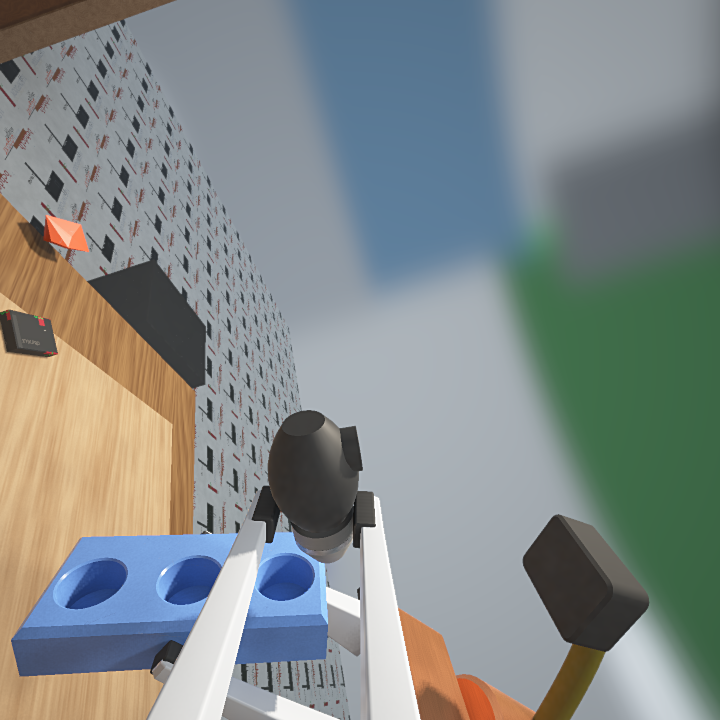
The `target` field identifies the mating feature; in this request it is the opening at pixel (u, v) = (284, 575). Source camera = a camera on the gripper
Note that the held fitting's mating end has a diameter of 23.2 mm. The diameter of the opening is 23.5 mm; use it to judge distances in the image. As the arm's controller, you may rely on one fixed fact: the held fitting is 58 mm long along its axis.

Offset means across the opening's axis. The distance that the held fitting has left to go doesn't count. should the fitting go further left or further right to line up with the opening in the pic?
further left
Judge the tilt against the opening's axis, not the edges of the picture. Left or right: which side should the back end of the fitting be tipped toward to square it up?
Right
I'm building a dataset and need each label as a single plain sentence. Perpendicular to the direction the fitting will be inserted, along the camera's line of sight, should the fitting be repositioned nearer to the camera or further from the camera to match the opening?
It should be repositioned further from the camera.
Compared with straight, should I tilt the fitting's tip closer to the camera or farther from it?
Closer to the camera.
